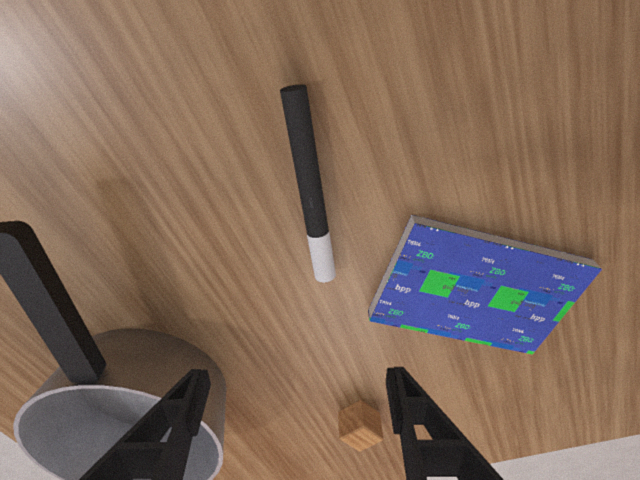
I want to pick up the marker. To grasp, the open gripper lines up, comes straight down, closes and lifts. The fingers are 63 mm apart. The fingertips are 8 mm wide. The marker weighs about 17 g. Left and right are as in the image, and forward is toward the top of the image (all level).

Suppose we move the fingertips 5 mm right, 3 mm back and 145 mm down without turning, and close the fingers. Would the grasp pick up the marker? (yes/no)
no
